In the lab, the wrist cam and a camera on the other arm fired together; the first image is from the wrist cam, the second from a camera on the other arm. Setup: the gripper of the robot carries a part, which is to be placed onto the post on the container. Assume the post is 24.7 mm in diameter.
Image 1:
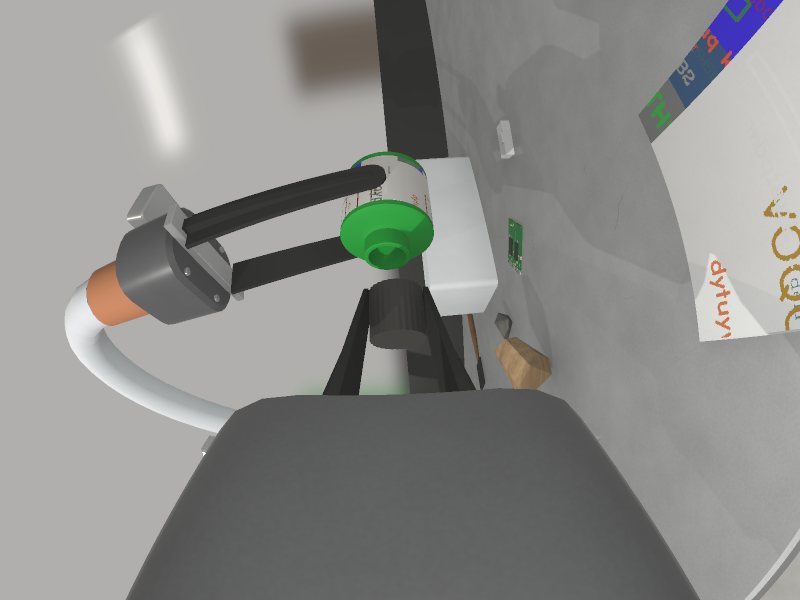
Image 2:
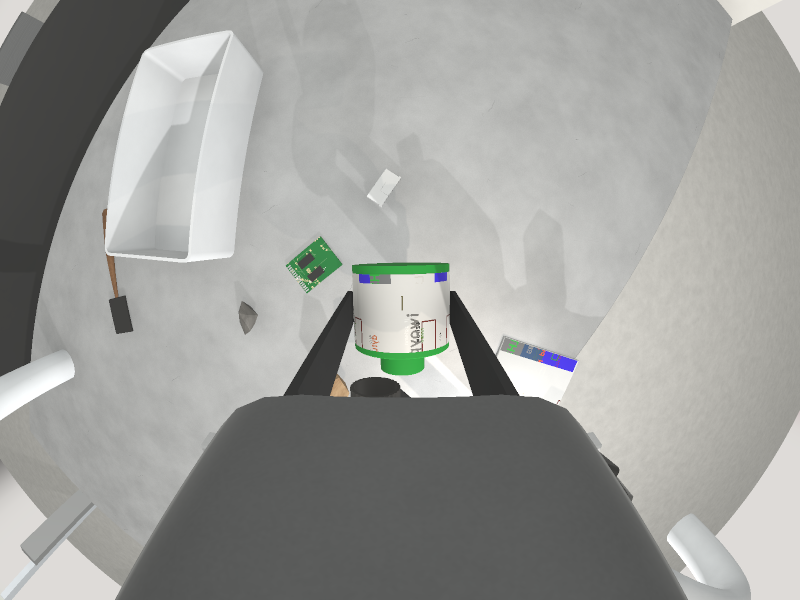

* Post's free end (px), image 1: (387, 257)
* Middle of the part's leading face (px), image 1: (395, 292)
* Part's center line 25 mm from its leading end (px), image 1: (398, 334)
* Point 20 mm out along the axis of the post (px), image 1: (387, 289)
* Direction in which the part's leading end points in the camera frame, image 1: [-0.06, -0.88, 0.46]
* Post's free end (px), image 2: (402, 368)
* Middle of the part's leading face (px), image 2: (375, 386)
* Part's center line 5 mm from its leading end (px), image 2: (375, 394)
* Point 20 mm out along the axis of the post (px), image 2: (403, 399)
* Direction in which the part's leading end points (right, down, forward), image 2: [0.01, -0.99, -0.16]
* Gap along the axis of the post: 12.2 mm
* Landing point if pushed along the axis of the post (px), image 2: (374, 367)
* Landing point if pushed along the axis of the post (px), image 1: (394, 273)

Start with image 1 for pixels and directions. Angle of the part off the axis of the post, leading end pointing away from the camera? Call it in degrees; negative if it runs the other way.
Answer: -1

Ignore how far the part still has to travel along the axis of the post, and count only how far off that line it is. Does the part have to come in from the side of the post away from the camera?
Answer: Yes

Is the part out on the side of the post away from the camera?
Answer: Yes

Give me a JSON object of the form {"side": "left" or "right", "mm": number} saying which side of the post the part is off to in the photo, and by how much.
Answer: {"side": "right", "mm": 3.9}

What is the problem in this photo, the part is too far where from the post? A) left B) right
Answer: B

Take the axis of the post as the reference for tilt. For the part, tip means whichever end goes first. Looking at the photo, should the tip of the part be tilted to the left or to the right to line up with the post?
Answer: To the right.

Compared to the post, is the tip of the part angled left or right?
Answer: Left.

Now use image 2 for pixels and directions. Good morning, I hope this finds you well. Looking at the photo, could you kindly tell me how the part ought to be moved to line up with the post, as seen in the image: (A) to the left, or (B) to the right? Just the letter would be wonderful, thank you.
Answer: B

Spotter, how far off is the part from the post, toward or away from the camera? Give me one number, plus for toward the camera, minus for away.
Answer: -2.9 mm
